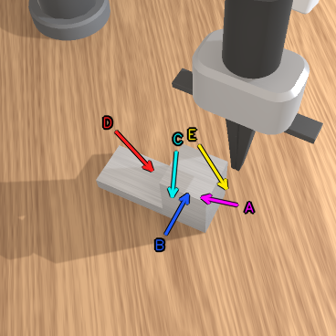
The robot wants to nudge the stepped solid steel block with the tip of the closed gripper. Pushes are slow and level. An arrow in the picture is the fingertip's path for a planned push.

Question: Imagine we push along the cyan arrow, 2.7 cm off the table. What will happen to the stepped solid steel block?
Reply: It slides along with almost no turn.
